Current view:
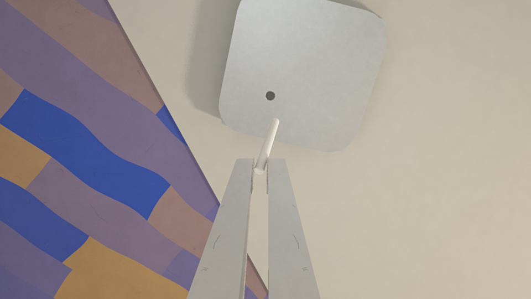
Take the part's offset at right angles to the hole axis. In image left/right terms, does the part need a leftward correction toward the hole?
Yes
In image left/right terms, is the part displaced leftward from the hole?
No
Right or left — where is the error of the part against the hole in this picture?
Right
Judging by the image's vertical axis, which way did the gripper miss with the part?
Down
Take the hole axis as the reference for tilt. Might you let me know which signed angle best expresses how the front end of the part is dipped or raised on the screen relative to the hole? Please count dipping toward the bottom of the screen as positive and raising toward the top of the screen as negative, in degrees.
-17°
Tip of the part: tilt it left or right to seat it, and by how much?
Left by 11°
